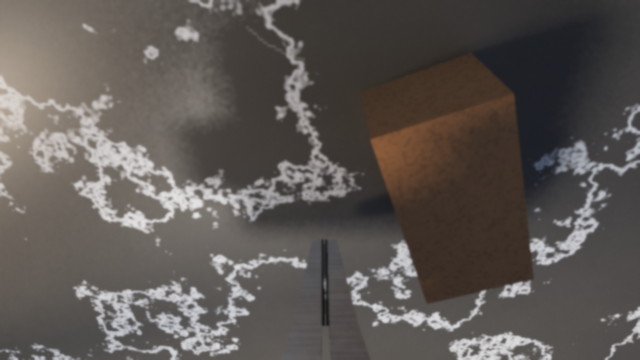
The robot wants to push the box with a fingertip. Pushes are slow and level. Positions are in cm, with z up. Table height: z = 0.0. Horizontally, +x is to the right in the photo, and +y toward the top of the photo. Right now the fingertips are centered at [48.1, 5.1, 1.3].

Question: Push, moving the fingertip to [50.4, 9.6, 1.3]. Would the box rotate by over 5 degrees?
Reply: Yes.

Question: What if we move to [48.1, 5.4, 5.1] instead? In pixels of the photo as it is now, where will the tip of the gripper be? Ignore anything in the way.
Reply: [325, 344]

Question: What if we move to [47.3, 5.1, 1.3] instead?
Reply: [298, 244]

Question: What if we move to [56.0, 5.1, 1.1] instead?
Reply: [559, 240]

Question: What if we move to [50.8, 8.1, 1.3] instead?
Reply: [417, 167]

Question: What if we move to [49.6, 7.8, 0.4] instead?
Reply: [371, 161]

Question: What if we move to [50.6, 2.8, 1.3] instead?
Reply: [393, 292]

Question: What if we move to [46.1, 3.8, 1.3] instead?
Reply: [265, 272]
